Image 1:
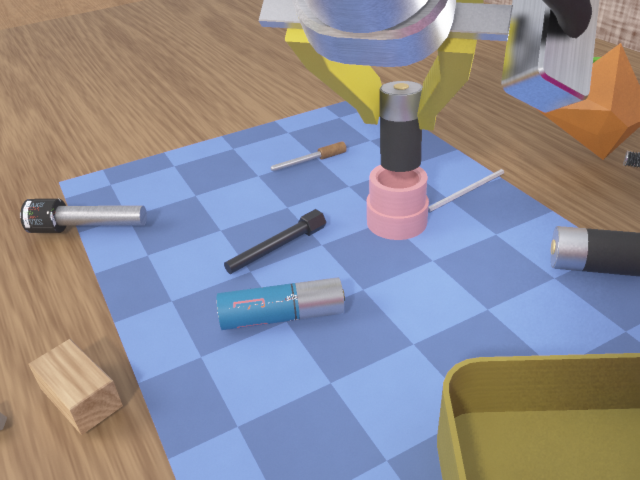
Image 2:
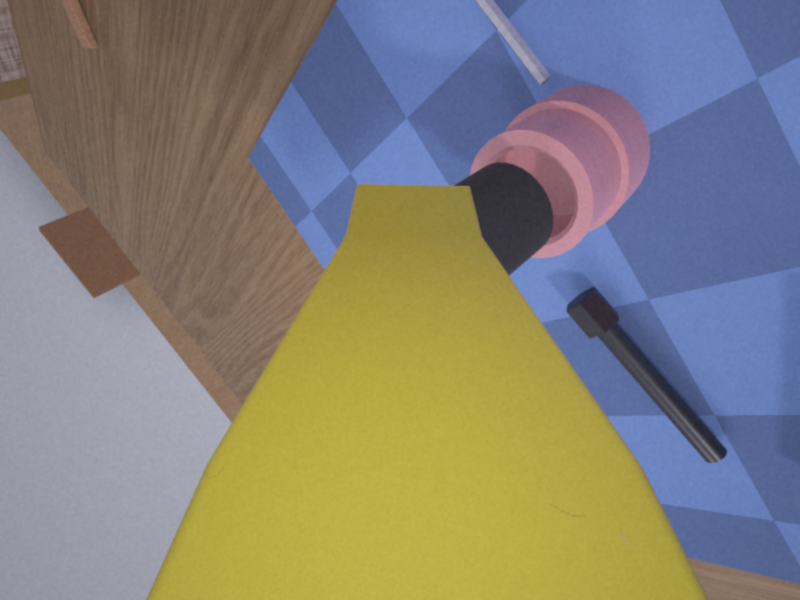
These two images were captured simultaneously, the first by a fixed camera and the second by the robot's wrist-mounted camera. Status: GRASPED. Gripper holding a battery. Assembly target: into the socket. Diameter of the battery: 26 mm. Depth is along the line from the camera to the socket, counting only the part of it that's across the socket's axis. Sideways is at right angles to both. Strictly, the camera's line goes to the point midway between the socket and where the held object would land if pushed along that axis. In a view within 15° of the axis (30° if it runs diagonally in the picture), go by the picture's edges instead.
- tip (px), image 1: (400, 163)
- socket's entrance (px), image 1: (398, 176)
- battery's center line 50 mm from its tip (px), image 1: (401, 87)
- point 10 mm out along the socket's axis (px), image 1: (398, 162)
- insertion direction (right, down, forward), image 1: [0.05, 0.79, 0.61]
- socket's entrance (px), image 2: (525, 198)
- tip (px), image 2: (509, 209)
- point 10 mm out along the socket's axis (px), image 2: (507, 213)
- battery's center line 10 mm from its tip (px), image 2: (486, 226)
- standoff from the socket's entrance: 10.0 mm
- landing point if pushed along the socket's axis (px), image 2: (527, 194)
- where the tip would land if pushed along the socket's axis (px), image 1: (400, 176)
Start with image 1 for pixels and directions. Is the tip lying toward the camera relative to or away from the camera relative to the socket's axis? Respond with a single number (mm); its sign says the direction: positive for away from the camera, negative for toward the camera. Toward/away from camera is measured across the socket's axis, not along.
-0.6
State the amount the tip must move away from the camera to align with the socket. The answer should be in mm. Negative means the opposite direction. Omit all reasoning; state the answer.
0.6
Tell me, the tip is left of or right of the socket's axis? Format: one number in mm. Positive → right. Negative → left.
1.2
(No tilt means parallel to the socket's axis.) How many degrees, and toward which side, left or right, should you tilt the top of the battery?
2 degrees, right
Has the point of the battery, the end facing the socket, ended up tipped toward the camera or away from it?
Toward the camera
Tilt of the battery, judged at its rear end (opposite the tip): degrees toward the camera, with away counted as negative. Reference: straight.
-5°
